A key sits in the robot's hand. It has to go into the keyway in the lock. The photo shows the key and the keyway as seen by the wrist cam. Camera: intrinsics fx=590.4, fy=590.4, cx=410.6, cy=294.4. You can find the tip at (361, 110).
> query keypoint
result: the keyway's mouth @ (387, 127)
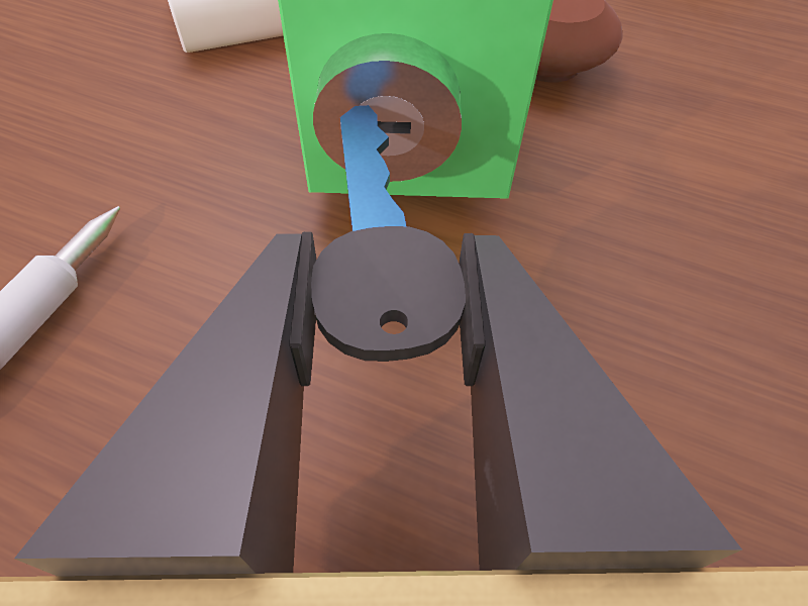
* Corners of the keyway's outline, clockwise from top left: (363, 120), (411, 122), (410, 133), (364, 132)
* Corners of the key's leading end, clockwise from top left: (354, 106), (368, 105), (368, 114), (355, 115)
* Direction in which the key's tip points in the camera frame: [-0.14, -0.81, 0.57]
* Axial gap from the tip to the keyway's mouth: 1 mm
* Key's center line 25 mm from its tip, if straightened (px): (351, 207)
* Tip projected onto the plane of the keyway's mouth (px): (362, 105)
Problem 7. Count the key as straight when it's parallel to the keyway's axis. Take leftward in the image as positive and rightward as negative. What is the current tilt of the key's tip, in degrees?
9°
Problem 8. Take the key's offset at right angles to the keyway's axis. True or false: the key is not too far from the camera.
True
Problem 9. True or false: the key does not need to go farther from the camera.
False
